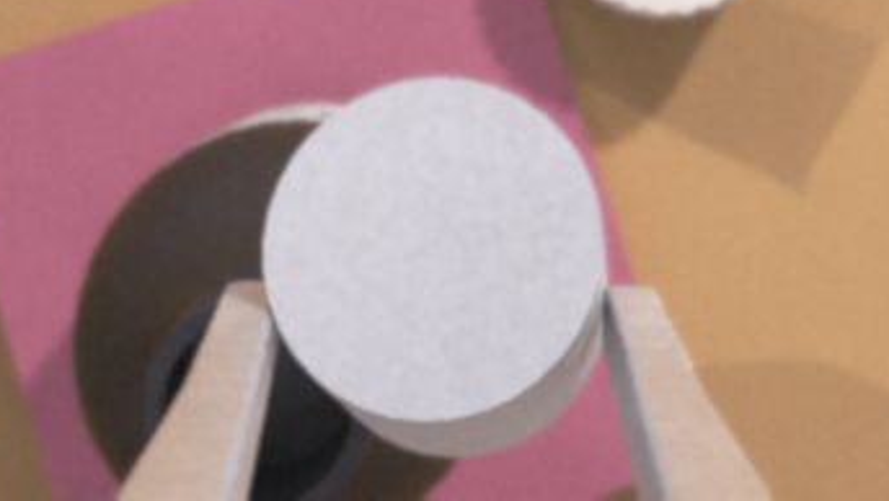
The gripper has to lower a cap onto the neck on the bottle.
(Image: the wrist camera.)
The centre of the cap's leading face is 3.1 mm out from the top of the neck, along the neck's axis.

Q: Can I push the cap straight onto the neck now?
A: Not yet. Tilt the cap's back end 6.5 degrees to the right and 17.4 degrees toward the bottom of the picture, pivoting on its leading end. Move the cap 13 mm to the left and 7 mm toward the bottom of the picture. Then guide it straight on.
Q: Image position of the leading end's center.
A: [460, 301]
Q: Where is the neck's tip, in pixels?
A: [256, 410]
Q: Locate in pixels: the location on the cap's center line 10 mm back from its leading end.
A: [446, 270]
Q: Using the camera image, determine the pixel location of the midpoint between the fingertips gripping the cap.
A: [442, 311]
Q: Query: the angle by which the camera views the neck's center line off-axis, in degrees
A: 11.0 degrees
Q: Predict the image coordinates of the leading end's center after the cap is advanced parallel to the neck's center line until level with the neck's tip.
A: [459, 295]
